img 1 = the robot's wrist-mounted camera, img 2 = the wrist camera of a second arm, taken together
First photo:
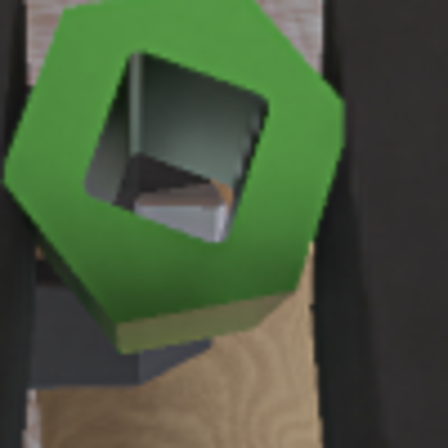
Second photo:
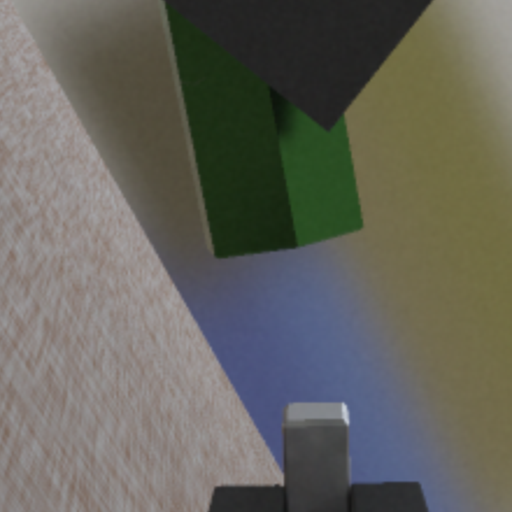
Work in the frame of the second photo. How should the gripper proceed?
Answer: Tilt the held adapter's rear end 9° to the right, pivoting on its leading end. Roll it 19° anticlockwise, as seen from its rear end. Move the held adapter 0.0025 m to the right and 0.0009 m away from the viewer. Then push it straight on.
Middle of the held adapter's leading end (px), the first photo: [165, 223]
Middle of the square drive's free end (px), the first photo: [179, 247]
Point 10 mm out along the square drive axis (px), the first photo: [180, 258]
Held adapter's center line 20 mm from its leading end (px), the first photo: [171, 183]
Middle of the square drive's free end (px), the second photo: [315, 410]
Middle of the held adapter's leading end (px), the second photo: [283, 241]
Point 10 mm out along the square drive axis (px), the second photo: [312, 309]
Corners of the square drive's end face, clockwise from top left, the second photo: [288, 403], [341, 402], [343, 418], [286, 419]
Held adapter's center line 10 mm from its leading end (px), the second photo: [263, 134]
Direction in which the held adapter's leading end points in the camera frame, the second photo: [0.18, 0.97, 0.15]
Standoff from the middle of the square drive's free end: 0.0168 m
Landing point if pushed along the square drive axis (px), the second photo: [288, 414]
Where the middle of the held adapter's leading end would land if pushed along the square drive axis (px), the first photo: [166, 208]
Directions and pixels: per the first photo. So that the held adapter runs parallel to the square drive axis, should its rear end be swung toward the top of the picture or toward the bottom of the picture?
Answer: Down
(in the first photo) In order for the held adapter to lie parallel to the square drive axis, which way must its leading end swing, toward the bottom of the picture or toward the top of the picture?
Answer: Up
